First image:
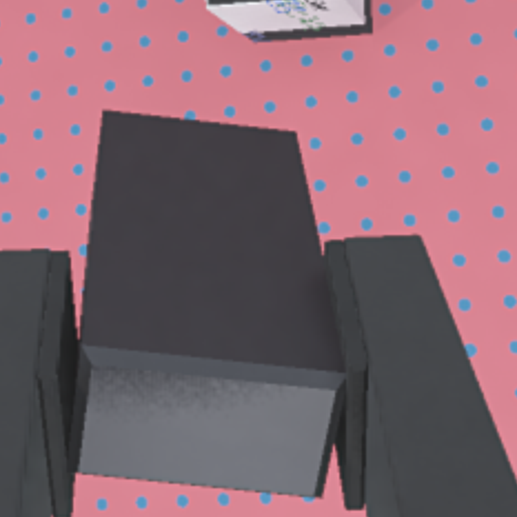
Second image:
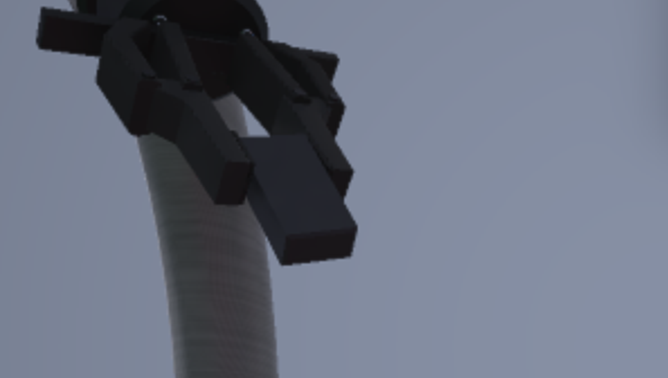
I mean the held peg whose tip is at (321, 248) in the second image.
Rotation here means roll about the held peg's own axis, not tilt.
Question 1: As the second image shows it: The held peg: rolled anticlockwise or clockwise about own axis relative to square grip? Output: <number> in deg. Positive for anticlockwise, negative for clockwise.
9.8

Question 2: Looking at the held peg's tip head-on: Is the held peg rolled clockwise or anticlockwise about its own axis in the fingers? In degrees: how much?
anticlockwise, 9.8°

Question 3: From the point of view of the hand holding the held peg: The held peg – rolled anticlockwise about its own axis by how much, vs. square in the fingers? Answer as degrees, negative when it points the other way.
-9.8
